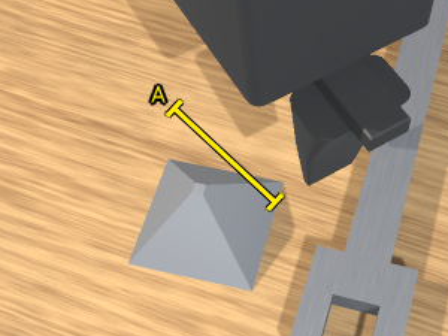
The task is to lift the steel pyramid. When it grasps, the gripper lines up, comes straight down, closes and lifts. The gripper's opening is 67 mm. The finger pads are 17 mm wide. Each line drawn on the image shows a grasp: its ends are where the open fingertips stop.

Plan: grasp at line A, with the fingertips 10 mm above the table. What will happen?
It slips out of the fingers as they lift.
